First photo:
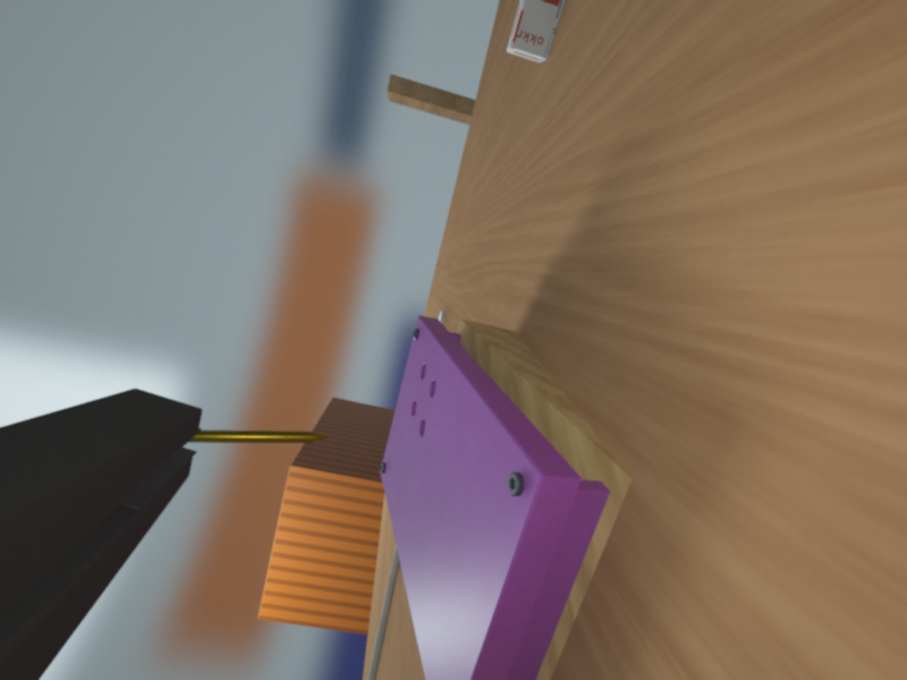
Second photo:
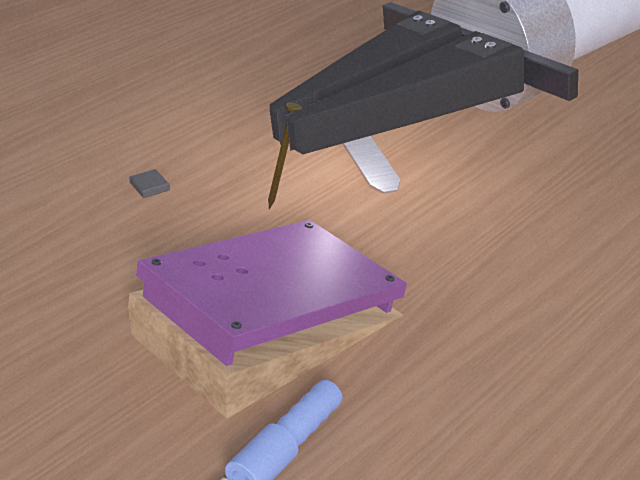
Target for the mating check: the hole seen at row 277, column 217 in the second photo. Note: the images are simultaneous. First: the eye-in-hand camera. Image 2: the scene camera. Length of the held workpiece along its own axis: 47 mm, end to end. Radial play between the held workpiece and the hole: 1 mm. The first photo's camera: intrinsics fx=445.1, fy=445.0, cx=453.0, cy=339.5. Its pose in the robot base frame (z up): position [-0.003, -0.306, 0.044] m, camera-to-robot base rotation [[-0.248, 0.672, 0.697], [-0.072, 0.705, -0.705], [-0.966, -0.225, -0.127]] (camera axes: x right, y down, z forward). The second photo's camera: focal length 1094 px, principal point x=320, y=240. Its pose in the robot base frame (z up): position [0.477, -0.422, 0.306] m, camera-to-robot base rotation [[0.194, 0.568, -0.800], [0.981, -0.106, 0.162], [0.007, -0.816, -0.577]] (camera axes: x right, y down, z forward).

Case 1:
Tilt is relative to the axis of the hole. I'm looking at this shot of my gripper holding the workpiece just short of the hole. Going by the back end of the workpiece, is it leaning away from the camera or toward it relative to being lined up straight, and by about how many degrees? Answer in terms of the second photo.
Toward the camera, 4°
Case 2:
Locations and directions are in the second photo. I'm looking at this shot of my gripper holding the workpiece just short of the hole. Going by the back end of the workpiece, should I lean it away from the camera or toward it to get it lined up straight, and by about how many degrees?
Away from the camera, 4°
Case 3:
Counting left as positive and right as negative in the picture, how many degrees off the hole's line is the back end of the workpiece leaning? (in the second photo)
-3°
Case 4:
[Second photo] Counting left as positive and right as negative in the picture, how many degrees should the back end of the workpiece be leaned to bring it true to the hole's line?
3°
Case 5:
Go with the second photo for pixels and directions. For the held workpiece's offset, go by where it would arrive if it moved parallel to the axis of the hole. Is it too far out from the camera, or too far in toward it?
Too far out from the camera, 14.2 mm.
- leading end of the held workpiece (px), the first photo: x=327, y=437
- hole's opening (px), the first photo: x=413, y=408
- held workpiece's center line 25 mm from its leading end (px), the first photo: x=220, y=436
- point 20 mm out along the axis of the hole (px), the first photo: x=352, y=401
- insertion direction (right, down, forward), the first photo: [0.93, 0.16, 0.34]
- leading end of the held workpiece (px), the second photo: x=269, y=209
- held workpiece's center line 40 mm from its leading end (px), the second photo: x=290, y=123
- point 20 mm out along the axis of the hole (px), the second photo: x=224, y=234
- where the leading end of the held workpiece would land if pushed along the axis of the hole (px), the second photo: x=259, y=267
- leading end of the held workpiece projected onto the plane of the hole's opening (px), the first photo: x=428, y=445
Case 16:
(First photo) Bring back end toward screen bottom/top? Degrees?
Toward screen top, 4°
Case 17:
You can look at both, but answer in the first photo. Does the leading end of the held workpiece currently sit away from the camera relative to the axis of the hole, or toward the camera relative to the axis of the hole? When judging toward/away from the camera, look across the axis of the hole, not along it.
toward
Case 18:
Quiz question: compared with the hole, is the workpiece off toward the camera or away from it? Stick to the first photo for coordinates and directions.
Toward it
